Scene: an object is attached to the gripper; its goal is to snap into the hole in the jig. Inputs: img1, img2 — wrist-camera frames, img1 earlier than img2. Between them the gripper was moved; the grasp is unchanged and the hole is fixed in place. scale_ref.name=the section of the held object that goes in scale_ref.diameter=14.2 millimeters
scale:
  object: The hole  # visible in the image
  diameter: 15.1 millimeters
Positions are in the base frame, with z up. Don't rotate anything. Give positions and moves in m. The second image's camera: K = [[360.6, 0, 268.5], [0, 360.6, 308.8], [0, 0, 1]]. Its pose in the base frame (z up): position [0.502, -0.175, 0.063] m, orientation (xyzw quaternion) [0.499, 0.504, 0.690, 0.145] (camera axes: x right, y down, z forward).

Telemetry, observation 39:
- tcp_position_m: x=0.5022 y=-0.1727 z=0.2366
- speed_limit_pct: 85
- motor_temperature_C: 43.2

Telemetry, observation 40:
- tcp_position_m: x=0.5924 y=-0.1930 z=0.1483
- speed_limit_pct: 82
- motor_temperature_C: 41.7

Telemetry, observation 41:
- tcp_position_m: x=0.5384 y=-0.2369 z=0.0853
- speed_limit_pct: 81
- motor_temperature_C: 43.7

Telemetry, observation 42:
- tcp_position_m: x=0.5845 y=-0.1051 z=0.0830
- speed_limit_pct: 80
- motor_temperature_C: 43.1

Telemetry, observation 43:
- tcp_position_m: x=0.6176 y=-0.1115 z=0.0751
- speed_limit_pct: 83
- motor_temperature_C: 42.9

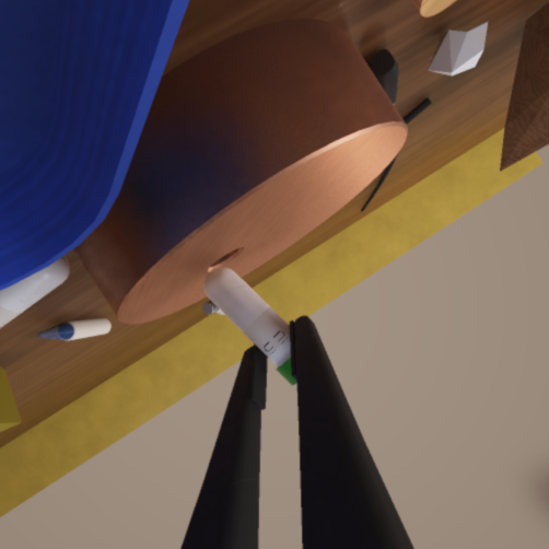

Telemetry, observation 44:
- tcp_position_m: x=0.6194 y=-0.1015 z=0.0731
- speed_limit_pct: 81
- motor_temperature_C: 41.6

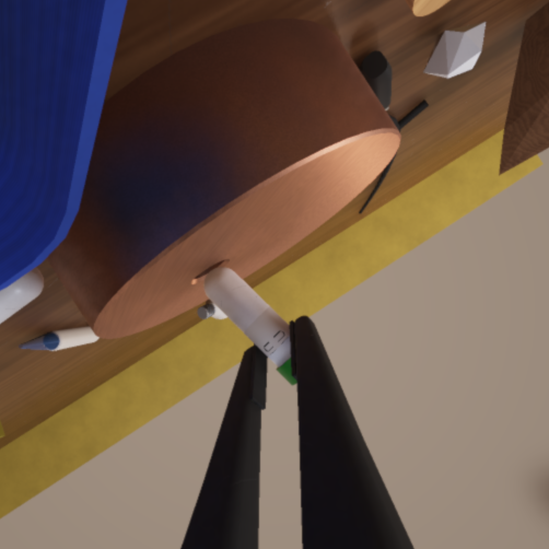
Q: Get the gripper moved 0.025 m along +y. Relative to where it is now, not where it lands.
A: x=0.0000 y=0.0250 z=0.0000
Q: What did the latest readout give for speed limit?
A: 81%
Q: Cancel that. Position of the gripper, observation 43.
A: x=0.6176 y=-0.1115 z=0.0751
